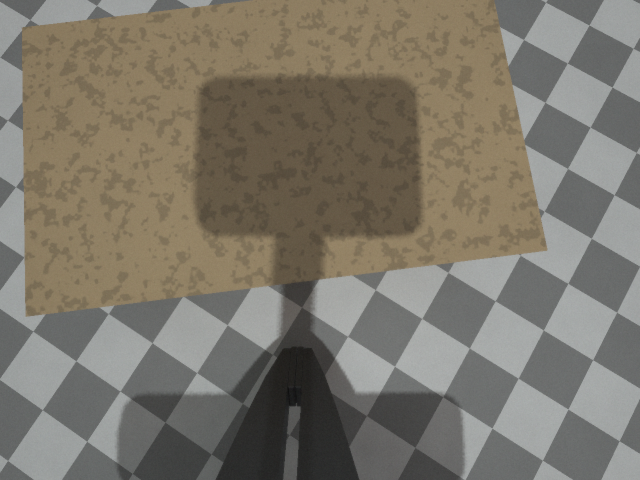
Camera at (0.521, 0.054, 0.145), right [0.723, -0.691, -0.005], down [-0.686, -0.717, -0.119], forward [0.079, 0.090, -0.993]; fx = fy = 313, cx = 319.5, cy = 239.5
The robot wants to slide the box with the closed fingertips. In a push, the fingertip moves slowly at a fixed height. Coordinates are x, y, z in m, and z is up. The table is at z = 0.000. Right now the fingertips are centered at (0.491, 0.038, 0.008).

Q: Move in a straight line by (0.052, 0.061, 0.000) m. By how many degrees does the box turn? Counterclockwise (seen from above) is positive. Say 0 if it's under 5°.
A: 0

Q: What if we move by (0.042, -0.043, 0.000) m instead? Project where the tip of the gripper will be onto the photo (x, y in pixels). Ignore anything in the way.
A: (440, 360)

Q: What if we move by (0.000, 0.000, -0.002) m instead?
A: (298, 354)
